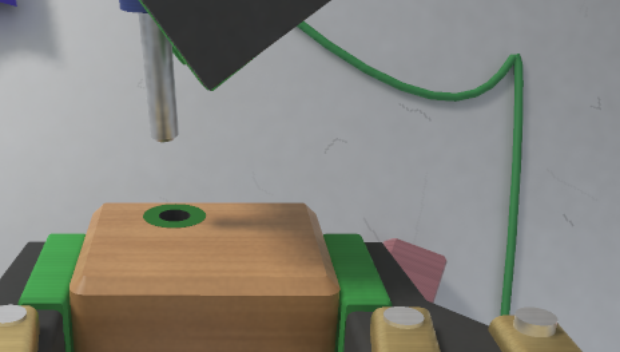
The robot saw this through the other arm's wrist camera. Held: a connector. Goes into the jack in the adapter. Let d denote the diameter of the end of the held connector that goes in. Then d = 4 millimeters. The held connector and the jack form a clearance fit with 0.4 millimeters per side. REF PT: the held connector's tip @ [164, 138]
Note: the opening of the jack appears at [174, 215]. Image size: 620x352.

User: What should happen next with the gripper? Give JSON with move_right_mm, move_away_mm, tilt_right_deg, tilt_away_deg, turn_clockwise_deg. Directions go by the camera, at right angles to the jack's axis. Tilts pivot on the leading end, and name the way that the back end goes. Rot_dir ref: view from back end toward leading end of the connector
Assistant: {"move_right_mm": 1.2, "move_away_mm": 3.2, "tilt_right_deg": 4, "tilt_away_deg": 3, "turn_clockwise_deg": 0}
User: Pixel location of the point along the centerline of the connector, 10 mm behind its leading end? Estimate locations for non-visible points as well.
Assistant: [158, 67]
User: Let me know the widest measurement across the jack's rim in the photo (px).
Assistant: 32 px
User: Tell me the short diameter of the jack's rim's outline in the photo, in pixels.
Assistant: 12 px
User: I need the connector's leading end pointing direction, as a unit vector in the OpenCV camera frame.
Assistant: [0.08, 0.88, 0.47]
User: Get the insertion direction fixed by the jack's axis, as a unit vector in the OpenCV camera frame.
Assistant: [0.01, 0.90, 0.43]
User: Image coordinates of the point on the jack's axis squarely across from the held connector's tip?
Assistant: [173, 131]
